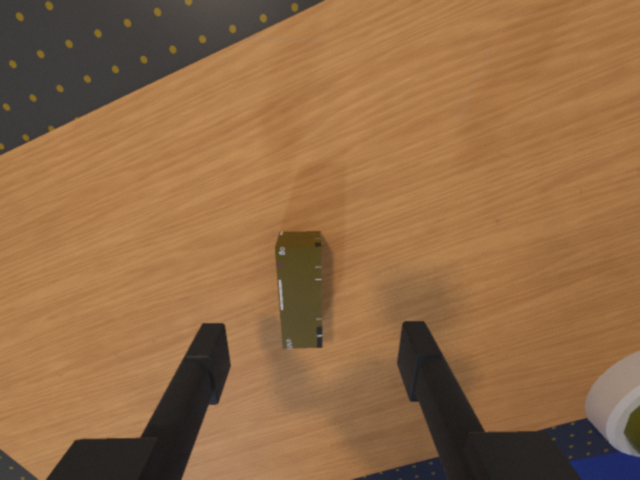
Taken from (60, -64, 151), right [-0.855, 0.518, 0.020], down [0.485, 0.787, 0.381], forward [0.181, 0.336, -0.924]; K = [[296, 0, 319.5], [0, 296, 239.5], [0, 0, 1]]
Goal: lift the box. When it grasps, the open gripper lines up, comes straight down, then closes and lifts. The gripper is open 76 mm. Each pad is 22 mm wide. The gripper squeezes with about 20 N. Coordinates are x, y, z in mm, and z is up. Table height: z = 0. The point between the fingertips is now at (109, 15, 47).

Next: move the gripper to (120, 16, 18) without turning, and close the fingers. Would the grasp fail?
No.

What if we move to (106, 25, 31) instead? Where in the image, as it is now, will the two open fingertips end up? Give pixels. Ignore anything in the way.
(253, 332) and (404, 330)

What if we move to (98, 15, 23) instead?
(258, 301) and (405, 300)

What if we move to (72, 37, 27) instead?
(324, 313) and (472, 312)

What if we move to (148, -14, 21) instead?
(145, 303) and (293, 302)

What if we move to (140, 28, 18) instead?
(213, 345) and (346, 344)

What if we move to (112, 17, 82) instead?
(196, 425) and (418, 421)

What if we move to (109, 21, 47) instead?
(236, 354) and (404, 352)

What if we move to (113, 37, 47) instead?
(250, 379) and (411, 377)
